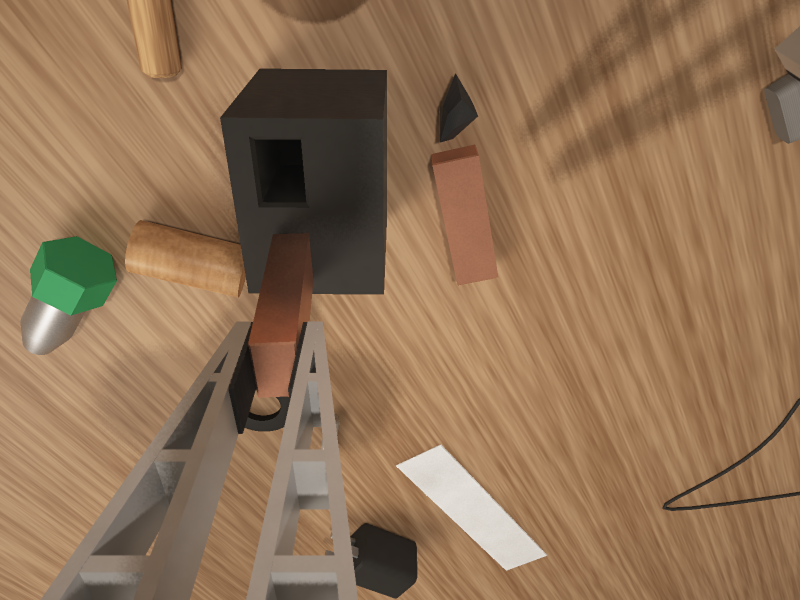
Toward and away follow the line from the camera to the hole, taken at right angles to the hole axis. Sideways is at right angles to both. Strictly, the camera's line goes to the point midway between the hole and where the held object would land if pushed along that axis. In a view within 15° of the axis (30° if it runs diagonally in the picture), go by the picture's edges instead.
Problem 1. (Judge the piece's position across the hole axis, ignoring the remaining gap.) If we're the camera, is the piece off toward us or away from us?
away from us
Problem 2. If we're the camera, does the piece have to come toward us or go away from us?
toward us
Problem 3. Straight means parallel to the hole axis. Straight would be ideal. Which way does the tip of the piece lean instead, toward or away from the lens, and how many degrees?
Away from the lens, 2°
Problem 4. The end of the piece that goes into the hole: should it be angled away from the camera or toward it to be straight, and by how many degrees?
Toward the camera, 2°
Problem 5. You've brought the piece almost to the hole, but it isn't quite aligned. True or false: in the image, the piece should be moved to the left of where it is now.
True
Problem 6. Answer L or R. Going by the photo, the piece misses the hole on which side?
R
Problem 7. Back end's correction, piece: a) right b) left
b
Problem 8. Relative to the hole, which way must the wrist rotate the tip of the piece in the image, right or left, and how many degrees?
Right, 4 degrees
